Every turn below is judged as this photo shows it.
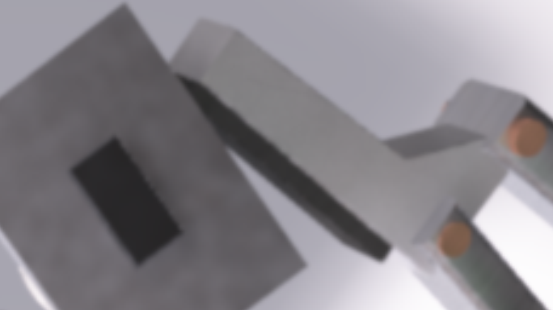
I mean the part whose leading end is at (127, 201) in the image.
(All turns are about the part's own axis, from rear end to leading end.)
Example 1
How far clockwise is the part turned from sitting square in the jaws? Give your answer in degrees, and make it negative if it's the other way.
19
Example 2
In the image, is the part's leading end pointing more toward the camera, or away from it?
Toward
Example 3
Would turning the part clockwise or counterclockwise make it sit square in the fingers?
Counterclockwise
